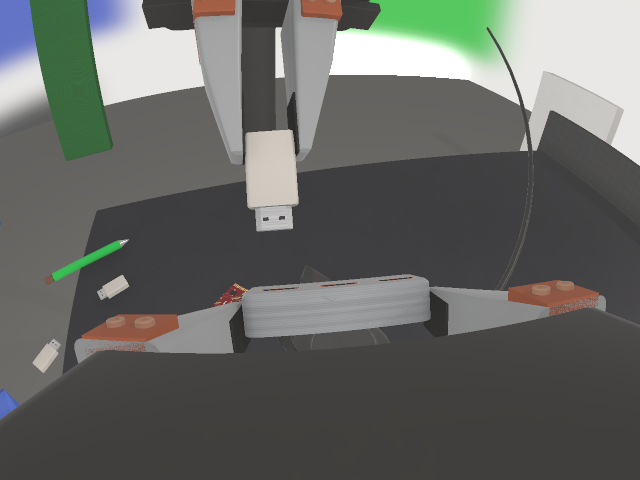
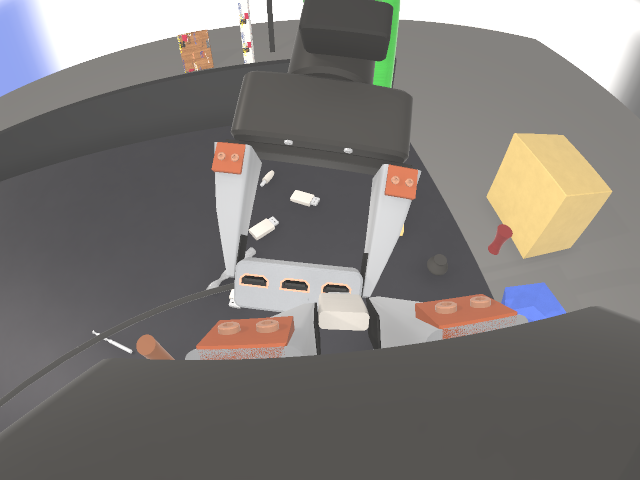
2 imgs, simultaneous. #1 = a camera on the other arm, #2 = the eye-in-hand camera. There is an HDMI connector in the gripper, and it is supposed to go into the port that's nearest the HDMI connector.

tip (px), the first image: [274, 230]
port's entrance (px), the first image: [280, 289]
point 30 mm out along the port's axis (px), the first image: [274, 212]
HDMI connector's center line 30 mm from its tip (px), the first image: [270, 154]
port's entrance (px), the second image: [336, 289]
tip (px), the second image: [338, 296]
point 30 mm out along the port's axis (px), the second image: [339, 303]
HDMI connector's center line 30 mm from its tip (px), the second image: [342, 314]
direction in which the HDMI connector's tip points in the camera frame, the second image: [0.00, -0.07, 1.00]
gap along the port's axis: 22.9 mm
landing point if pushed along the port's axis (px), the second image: [336, 286]
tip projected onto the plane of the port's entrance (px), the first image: [279, 289]

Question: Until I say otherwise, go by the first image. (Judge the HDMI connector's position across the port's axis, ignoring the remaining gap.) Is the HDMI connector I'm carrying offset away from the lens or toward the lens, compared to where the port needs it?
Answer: It's offset toward the lens.

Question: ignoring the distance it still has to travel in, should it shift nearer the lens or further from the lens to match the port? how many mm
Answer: further from the lens, 1.5 mm

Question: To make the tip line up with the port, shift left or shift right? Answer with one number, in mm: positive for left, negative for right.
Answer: -0.2
